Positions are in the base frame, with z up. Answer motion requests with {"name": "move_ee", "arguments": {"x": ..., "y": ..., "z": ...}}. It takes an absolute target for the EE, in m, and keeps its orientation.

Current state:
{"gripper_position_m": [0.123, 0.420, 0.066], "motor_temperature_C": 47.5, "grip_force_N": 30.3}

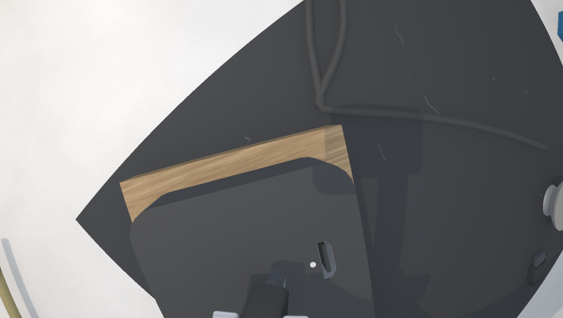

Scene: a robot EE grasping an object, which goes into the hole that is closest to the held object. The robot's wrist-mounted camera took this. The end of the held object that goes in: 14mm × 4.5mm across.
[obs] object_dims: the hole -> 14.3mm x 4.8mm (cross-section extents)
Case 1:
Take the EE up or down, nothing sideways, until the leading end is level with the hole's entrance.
{"name": "move_ee", "arguments": {"x": 0.123, "y": 0.420, "z": 0.061}}

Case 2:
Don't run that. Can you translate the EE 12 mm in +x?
{"name": "move_ee", "arguments": {"x": 0.135, "y": 0.420, "z": 0.066}}
